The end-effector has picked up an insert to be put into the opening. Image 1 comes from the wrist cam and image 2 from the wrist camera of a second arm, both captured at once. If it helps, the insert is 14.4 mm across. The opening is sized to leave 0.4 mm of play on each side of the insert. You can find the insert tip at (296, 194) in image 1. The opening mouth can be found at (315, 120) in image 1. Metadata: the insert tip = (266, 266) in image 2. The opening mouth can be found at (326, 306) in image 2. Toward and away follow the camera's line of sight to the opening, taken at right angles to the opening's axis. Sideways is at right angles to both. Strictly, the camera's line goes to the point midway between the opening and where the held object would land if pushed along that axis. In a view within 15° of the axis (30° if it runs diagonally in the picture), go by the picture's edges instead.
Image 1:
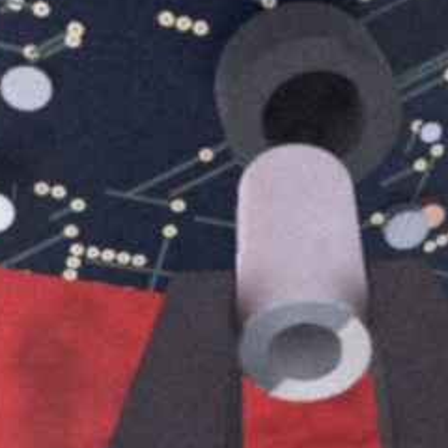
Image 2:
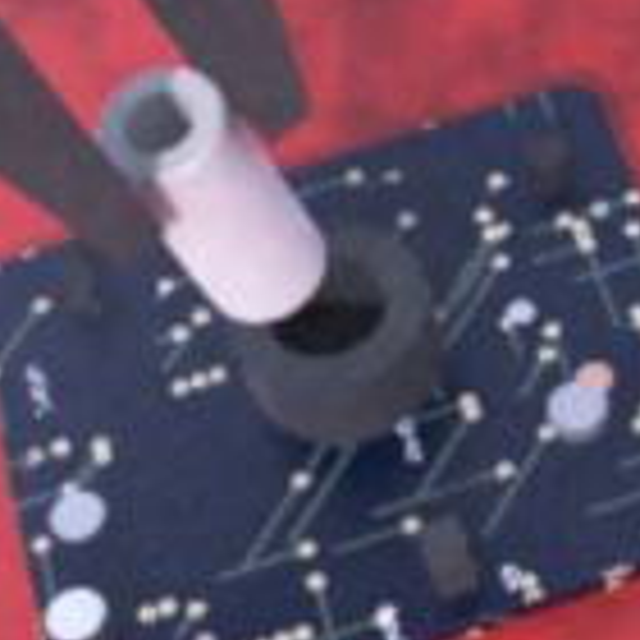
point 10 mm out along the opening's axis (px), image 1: (329, 156)
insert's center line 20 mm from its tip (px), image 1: (301, 290)
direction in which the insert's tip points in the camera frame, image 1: [-0.10, -0.59, 0.80]
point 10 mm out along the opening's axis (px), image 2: (307, 258)
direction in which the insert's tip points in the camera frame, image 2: [0.16, 0.43, 0.89]
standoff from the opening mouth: 1.53 cm
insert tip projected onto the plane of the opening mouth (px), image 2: (298, 340)
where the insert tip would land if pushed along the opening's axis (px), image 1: (276, 135)

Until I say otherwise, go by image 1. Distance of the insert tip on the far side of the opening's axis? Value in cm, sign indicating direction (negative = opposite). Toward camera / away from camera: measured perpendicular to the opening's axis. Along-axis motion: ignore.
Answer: 0.02

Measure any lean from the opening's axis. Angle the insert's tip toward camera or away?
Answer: toward

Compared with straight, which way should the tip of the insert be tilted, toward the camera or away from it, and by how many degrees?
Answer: Toward the camera, 2°

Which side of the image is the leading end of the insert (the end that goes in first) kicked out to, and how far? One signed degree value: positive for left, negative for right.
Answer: -8°

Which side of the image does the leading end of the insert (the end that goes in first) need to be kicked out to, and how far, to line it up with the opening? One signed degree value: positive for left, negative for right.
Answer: 8°
